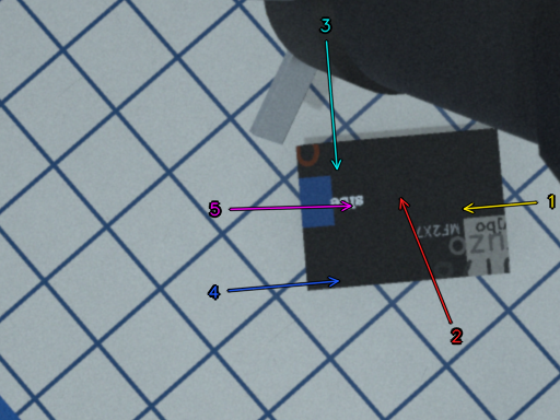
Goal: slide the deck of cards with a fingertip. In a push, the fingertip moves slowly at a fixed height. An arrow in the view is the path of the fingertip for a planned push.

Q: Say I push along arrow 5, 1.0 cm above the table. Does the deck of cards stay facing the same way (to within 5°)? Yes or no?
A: Yes
